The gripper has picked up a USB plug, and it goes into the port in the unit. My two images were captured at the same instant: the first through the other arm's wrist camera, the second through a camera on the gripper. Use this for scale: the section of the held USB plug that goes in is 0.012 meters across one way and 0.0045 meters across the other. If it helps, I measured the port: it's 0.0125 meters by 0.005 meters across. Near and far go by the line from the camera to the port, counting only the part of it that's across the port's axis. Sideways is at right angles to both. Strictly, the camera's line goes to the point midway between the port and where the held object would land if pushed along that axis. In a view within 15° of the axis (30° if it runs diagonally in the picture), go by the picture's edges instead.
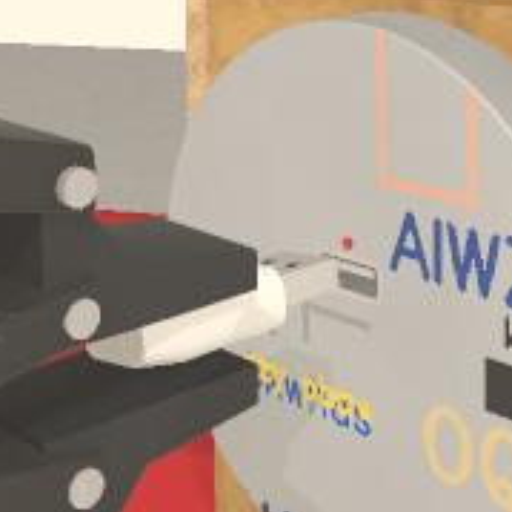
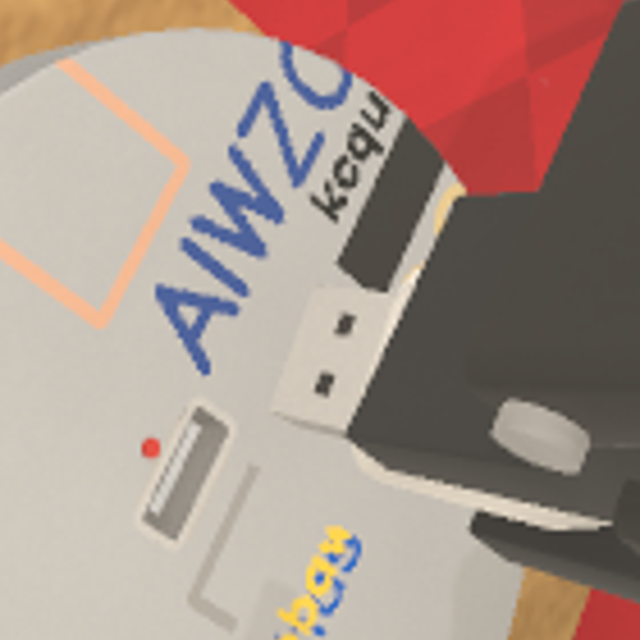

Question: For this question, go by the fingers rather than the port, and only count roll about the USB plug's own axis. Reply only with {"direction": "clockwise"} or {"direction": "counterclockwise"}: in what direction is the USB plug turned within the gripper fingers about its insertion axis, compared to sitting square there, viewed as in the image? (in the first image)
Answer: {"direction": "counterclockwise"}

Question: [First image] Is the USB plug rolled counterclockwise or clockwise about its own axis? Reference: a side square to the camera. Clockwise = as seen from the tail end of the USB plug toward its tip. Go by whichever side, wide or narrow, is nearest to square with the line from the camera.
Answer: clockwise

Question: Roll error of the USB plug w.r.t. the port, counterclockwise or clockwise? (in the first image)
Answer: counterclockwise

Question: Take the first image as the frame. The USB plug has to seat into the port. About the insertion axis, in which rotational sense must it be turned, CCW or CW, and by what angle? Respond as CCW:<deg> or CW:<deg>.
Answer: CW:8.8

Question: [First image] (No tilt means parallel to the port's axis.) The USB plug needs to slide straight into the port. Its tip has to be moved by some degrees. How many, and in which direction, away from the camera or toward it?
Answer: 2.4 degrees, away from the camera.

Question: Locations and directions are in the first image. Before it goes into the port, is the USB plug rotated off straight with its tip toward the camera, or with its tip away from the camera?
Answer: It's rotated with its tip toward the camera.

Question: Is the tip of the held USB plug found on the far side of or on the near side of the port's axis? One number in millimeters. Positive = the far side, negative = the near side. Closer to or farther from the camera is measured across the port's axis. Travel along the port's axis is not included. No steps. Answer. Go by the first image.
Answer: -13.0

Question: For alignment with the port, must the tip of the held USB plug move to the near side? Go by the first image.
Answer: no
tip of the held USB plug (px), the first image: [310, 269]
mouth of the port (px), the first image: [348, 275]
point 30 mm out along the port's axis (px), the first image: [207, 326]
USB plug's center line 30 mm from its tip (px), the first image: [142, 326]
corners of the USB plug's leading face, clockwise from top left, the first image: [282, 250], [336, 257], [340, 288], [285, 281]
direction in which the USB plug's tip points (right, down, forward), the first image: [0.73, -0.07, 0.68]
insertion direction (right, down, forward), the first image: [0.70, -0.06, 0.71]
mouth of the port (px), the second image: [186, 473]
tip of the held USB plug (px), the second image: [308, 355]
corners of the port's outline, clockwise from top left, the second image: [197, 404], [230, 428], [175, 542], [140, 519]
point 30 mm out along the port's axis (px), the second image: [408, 528]
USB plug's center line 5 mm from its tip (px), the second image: [347, 362]
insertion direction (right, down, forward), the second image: [-0.59, 0.02, 0.81]
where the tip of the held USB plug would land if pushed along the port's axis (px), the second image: [177, 338]
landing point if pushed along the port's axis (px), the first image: [396, 239]

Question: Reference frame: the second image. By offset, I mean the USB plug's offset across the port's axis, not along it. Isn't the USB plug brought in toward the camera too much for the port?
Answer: Yes

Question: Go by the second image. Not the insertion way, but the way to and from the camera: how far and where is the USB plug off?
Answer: 4.0 mm too close to the camera
